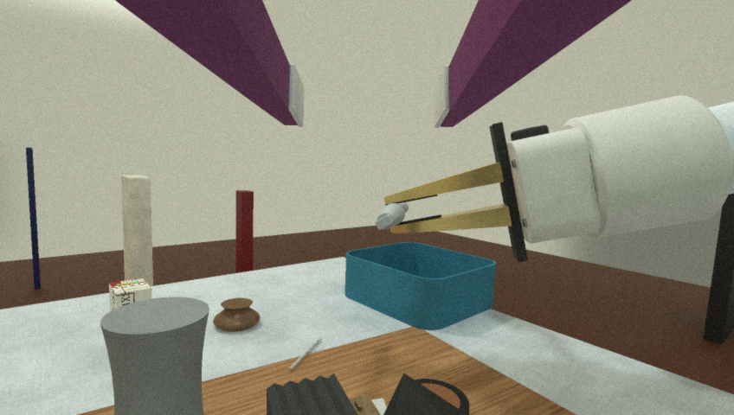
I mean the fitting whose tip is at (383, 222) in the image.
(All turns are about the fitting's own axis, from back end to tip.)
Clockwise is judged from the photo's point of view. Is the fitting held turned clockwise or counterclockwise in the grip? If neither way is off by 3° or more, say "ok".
counterclockwise
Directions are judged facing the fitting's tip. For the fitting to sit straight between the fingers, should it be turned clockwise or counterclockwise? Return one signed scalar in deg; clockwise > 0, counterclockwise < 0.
+18
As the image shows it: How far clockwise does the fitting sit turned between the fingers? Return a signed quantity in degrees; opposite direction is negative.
-18
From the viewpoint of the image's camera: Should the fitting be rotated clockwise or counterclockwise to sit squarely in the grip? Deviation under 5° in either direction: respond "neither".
clockwise
